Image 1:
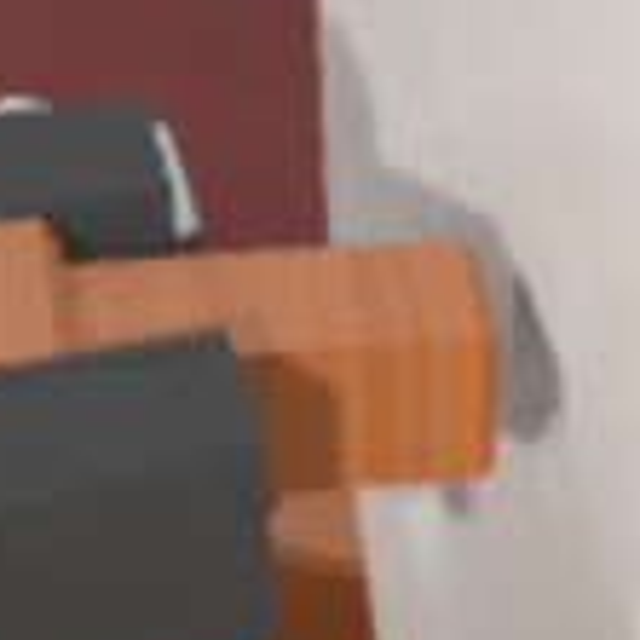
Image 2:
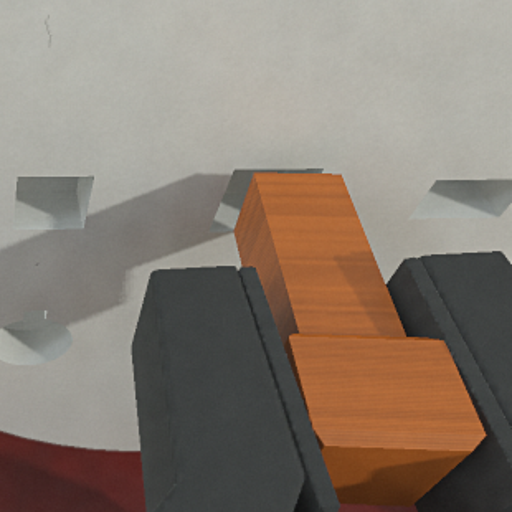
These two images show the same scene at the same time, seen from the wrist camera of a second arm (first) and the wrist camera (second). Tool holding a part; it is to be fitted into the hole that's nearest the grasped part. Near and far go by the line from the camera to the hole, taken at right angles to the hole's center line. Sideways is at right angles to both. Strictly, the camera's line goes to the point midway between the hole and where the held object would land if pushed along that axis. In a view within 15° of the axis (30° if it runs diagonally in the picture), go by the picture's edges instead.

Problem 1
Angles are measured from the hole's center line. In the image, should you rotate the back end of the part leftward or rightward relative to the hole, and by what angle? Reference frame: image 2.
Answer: Rightward, 5°
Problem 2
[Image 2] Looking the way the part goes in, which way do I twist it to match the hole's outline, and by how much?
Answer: Clockwise, 4°
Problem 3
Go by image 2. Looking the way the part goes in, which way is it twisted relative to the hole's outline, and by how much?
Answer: Counterclockwise, 4°
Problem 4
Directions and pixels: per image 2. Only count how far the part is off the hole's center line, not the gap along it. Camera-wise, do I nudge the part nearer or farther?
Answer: farther
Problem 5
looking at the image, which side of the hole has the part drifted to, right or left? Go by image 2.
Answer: right
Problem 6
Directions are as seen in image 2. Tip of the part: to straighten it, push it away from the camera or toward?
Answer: Toward
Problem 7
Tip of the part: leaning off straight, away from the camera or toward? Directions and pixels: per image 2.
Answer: Away
